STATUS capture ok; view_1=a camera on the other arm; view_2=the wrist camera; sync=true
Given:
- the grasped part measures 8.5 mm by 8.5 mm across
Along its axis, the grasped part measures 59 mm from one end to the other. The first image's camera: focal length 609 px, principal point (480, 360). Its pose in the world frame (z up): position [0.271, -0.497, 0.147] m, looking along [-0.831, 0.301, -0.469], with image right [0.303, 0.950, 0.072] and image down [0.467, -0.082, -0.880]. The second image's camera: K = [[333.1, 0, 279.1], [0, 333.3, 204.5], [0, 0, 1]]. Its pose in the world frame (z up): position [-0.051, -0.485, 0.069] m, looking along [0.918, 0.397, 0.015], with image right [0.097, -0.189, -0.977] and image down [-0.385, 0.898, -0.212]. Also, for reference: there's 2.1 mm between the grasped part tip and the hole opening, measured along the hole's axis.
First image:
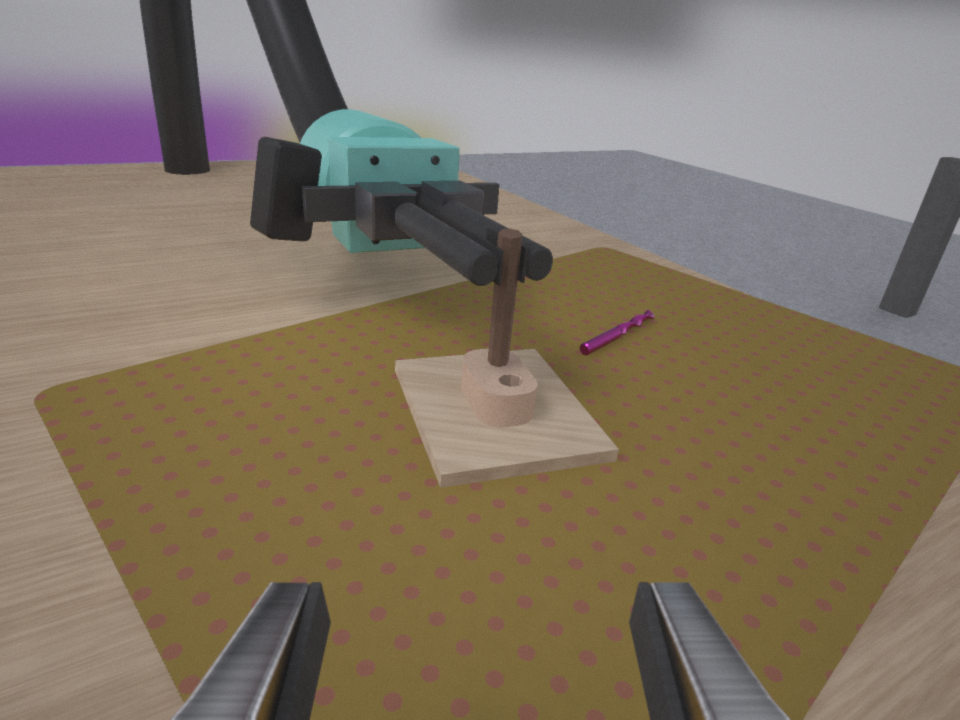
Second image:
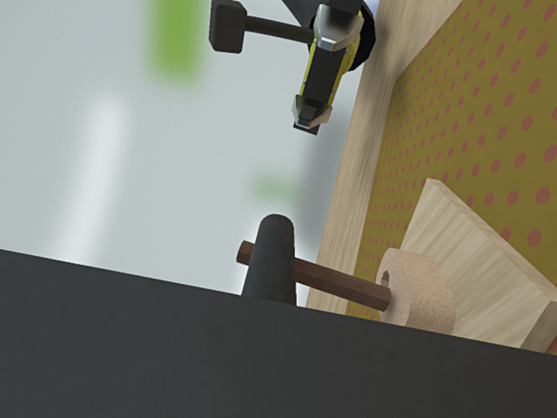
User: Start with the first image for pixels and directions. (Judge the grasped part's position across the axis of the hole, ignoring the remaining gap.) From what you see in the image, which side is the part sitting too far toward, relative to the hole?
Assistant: The left

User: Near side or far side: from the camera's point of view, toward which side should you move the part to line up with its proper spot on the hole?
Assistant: Near side

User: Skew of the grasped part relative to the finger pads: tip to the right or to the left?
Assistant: Right

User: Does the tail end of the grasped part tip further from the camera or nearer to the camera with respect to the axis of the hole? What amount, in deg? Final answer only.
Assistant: Nearer, 7°
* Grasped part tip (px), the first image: (498, 360)
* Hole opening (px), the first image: (510, 380)
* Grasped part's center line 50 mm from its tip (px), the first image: (508, 255)
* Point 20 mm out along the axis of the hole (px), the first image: (515, 337)
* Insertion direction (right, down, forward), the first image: [-0.07, 0.88, 0.47]
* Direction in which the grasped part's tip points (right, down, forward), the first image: [-0.06, 0.81, 0.58]
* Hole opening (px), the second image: (384, 282)
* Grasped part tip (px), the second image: (386, 300)
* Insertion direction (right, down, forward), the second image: [0.98, 0.21, -0.01]
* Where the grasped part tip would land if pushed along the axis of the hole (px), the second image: (392, 301)
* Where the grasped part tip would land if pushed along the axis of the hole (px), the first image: (497, 365)

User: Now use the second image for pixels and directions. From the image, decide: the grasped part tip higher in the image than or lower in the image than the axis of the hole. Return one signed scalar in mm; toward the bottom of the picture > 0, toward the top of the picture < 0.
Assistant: 7
